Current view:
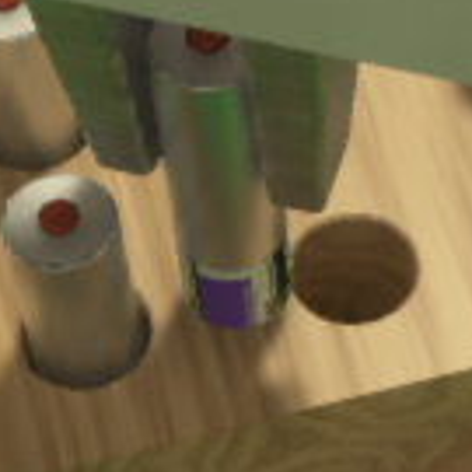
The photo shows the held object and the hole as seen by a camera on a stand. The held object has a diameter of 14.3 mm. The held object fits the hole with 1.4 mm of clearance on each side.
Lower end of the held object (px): (237, 284)
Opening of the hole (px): (352, 268)
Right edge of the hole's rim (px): (416, 263)
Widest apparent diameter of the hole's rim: 128 px
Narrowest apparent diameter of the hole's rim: 106 px
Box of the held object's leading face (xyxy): [183, 239, 292, 330]
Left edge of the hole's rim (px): (288, 273)
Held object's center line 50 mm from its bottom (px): (208, 37)
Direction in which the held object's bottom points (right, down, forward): [-0.03, 0.53, 0.85]
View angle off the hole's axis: 33.8 degrees
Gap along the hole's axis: 2 mm
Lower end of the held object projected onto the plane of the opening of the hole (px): (239, 294)
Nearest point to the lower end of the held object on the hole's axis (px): (352, 258)
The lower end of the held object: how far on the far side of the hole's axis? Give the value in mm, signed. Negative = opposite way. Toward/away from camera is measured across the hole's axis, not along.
-3
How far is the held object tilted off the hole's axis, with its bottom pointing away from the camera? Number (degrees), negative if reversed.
0.0
